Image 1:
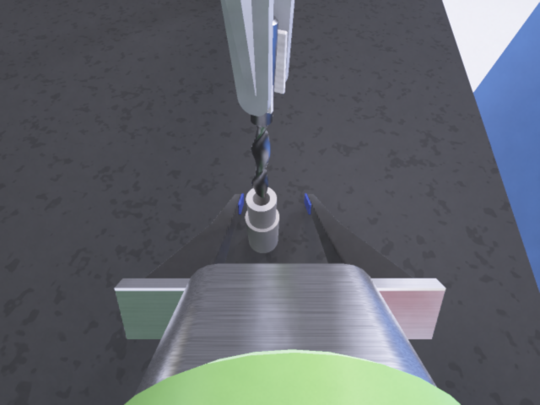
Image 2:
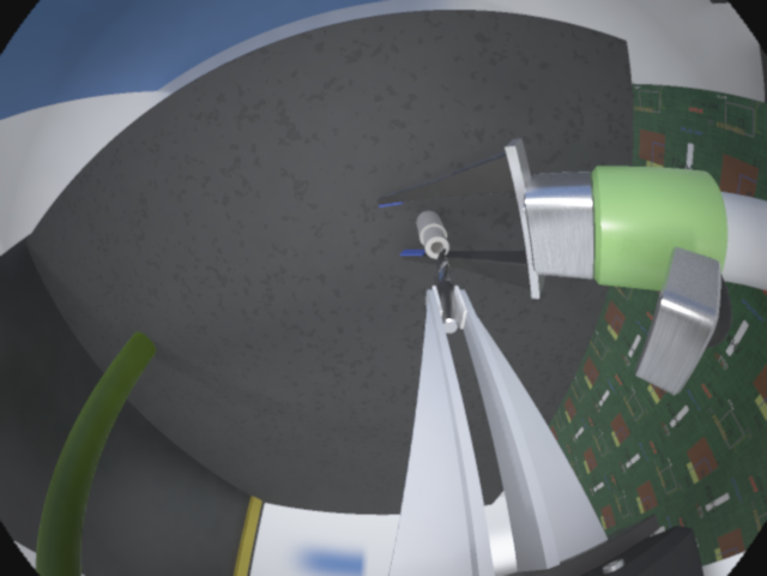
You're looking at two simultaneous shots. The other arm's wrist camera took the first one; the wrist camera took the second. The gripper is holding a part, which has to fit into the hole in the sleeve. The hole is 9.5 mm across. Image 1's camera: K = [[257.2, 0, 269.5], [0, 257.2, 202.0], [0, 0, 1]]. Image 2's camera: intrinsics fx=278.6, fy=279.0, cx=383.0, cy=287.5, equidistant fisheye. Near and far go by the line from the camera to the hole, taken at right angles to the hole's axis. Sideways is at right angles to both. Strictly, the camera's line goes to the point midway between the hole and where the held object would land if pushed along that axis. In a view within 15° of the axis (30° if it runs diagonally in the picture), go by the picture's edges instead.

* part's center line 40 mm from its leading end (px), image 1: [261, 124]
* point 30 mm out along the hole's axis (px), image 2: [444, 269]
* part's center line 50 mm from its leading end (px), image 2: [446, 295]
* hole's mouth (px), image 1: [261, 198]
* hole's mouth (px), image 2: [437, 247]

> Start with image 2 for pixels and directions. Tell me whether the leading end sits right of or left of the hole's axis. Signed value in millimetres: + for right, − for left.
2.0

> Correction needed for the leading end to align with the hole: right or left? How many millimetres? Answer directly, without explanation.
left, 2.0 mm
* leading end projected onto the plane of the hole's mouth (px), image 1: [260, 201]
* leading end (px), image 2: [442, 253]

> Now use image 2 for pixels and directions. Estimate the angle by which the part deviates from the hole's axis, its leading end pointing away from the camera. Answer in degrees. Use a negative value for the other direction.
2.7

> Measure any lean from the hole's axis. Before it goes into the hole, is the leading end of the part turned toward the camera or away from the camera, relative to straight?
away
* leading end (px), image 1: [259, 192]

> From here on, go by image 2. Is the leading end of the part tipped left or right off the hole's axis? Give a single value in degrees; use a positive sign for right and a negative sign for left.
5.4

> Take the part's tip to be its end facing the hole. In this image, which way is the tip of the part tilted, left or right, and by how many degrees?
Right, 5.4 degrees
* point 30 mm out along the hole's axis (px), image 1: [259, 160]
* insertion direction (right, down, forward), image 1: [0.00, 0.55, 0.84]
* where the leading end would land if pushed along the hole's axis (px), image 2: [440, 247]

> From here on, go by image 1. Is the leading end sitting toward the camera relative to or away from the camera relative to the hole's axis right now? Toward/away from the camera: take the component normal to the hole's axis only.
toward

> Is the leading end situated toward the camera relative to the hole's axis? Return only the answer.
yes

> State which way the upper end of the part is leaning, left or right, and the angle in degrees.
Right, 3.0 degrees
